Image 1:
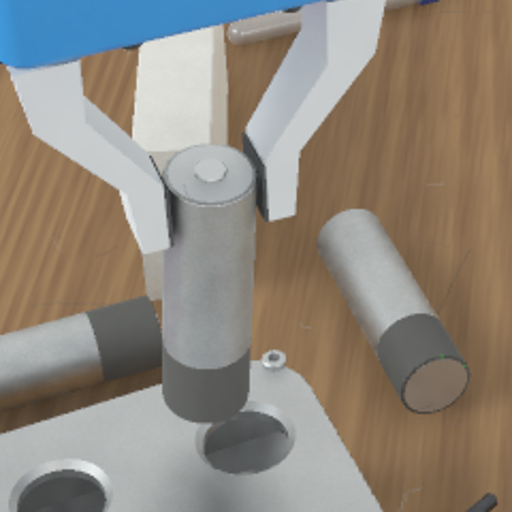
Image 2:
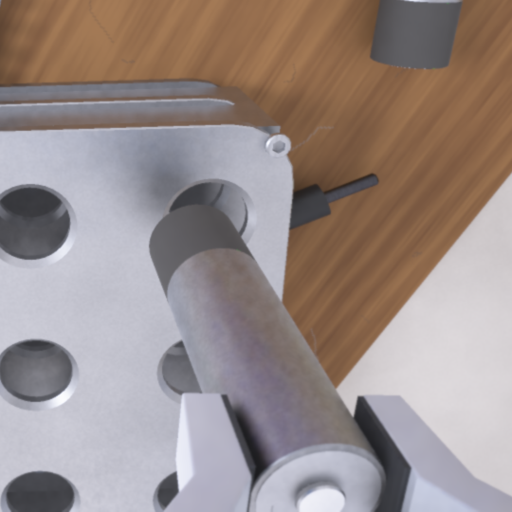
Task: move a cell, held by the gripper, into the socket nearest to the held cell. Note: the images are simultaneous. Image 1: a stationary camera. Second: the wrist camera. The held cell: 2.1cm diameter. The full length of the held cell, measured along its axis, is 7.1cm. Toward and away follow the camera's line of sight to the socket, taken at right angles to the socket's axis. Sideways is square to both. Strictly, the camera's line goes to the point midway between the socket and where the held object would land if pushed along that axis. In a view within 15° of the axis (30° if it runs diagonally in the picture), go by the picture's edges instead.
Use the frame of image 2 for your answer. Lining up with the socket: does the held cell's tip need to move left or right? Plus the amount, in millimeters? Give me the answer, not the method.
6.0 mm right

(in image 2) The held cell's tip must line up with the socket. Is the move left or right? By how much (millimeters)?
6.0 mm right

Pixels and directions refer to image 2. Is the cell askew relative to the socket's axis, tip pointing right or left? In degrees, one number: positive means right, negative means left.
-1

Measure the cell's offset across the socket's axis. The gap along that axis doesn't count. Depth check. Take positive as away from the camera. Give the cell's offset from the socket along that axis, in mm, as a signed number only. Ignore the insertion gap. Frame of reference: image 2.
-6.2

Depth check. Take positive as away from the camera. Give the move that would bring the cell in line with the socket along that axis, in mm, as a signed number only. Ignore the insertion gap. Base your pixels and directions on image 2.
+6.2

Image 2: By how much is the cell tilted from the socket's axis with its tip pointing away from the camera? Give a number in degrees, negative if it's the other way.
-6
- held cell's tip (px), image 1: (205, 391)
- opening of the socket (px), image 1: (245, 437)
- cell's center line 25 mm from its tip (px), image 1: (207, 317)
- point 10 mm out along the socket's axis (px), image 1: (242, 407)
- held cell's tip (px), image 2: (191, 241)
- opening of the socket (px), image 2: (209, 222)
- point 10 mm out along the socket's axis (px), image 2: (218, 239)
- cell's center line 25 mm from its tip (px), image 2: (224, 307)
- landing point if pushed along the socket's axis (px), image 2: (178, 213)
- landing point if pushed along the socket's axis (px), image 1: (210, 439)
